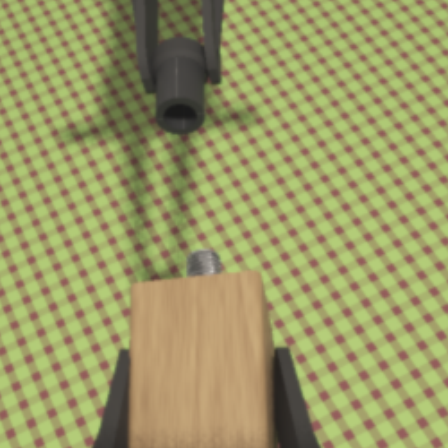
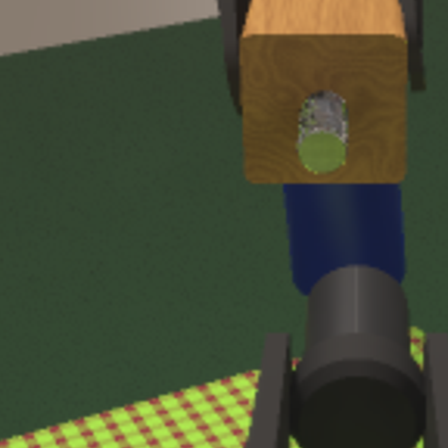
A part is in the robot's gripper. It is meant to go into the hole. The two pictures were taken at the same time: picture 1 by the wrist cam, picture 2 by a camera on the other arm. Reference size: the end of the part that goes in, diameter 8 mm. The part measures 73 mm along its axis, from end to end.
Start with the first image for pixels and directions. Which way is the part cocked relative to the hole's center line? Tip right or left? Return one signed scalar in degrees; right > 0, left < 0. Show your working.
Tip at (203, 258)
30 mm back along its center line: (205, 375)
If it were straight, that would be at (205, 375)
The difference has a component of 0.1 px left
At about 4.93 px/mm, that's 0.1 / 4.93 = 0.0 mm
Its rear end leans asin(0.0 / 30) = 0° that way
Final answer: 0
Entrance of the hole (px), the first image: (180, 116)
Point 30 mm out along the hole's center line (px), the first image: (179, 202)
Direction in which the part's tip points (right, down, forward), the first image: [0.00, -0.78, 0.62]
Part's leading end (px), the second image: (322, 152)
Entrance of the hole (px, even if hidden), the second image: (357, 309)
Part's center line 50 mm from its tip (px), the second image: (328, 31)
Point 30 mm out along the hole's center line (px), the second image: (357, 197)
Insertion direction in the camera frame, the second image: [0.00, 0.45, -0.89]
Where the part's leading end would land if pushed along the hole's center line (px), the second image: (314, 316)
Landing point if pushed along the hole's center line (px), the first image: (201, 116)
